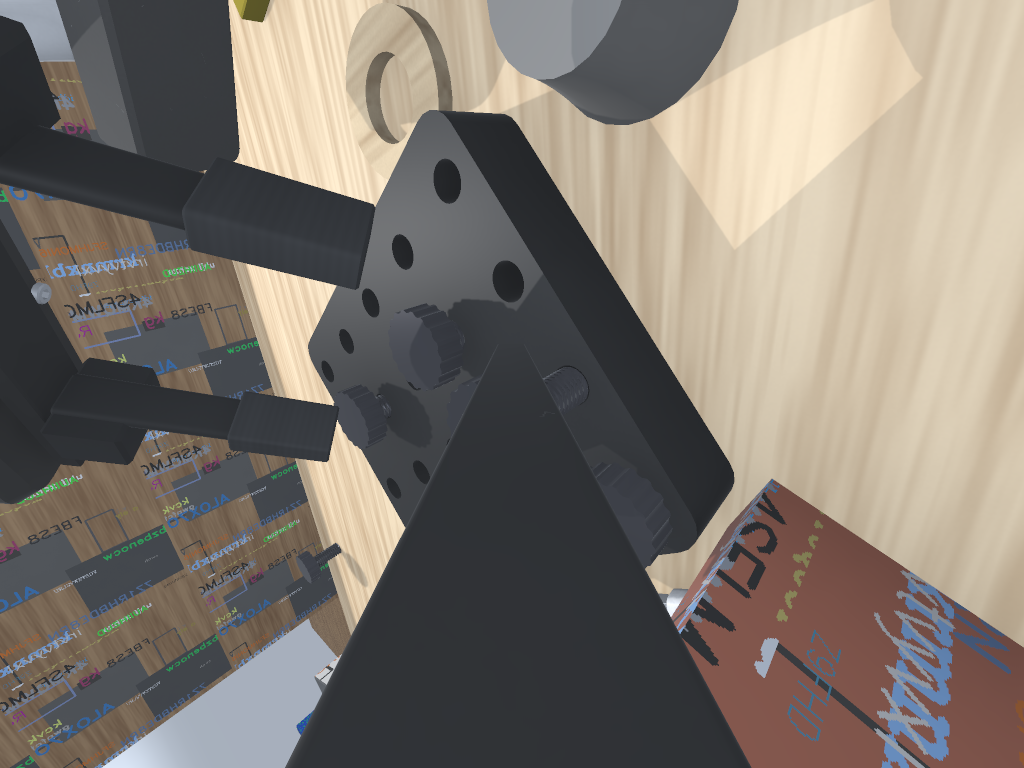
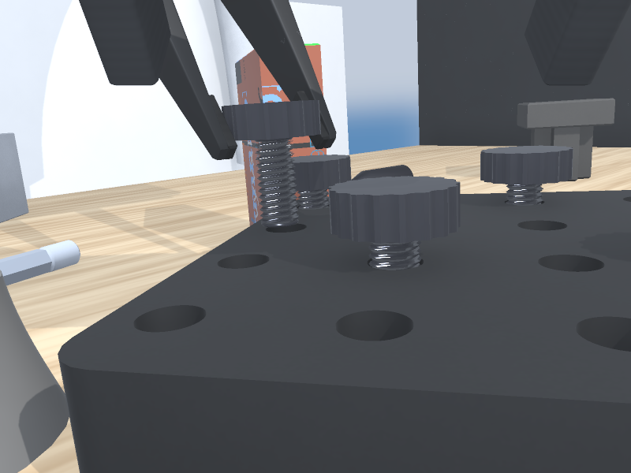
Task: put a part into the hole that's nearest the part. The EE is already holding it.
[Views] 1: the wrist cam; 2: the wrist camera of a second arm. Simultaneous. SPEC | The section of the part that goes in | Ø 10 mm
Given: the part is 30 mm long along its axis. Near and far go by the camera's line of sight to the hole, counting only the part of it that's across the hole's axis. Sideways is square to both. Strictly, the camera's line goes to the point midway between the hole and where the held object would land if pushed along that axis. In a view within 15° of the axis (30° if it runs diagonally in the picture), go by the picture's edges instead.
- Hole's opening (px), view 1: (570,385)
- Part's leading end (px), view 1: (572,385)
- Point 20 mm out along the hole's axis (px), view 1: (518,417)
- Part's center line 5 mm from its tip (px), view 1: (560,392)
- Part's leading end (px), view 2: (280,223)
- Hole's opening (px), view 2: (286,227)
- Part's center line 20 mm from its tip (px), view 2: (274,145)
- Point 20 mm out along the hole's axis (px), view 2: (280,149)
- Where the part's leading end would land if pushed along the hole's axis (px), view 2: (280,227)
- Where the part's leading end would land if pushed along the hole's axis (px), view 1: (574,383)
